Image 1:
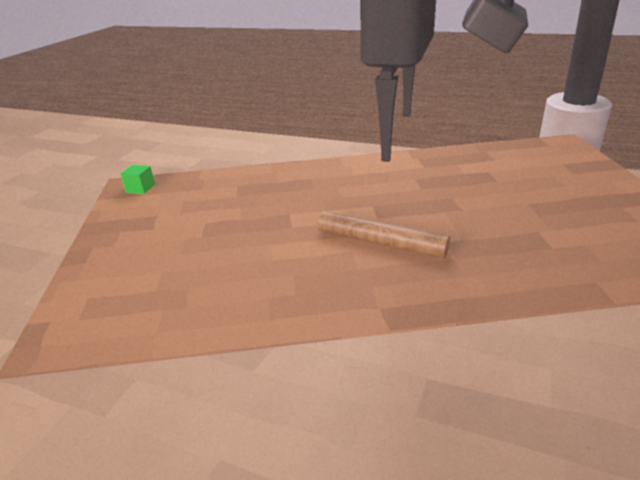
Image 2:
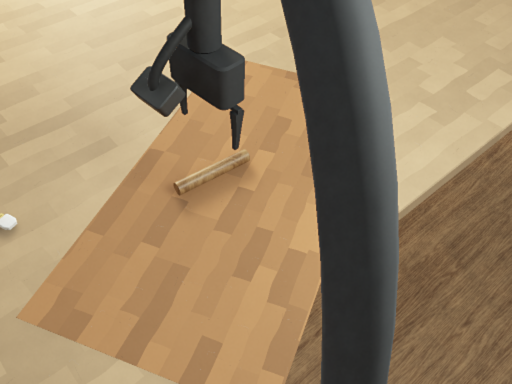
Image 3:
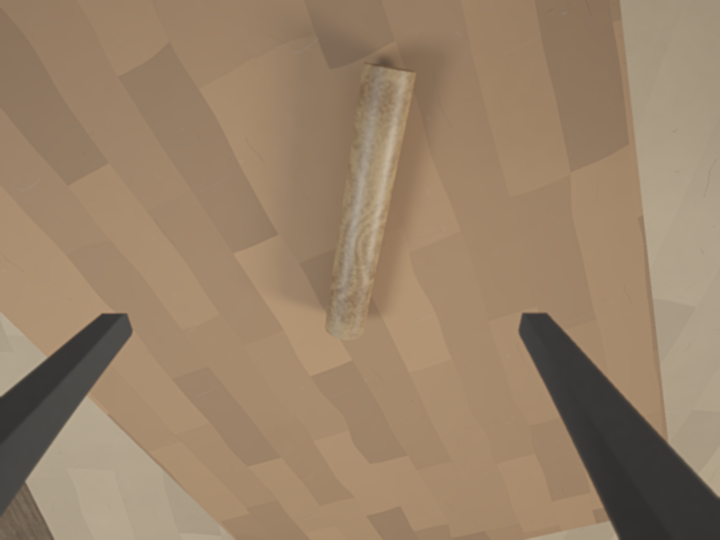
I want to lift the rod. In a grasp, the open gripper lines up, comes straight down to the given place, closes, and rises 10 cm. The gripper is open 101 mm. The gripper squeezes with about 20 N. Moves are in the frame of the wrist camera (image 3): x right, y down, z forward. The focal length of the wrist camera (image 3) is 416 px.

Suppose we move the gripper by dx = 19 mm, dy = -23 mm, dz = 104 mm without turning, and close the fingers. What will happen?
It's held firmly, and lifts cleanly.
